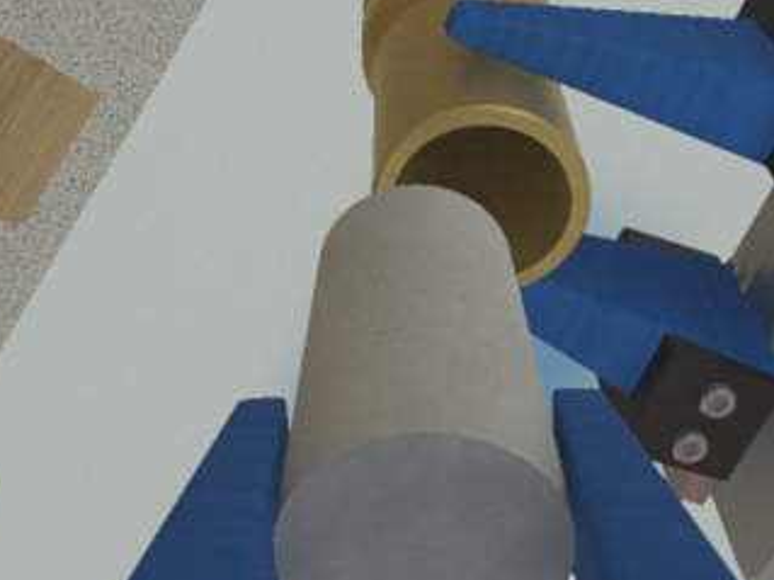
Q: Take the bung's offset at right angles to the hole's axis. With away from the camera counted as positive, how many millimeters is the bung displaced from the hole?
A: -5 mm
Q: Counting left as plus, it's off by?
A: 8 mm
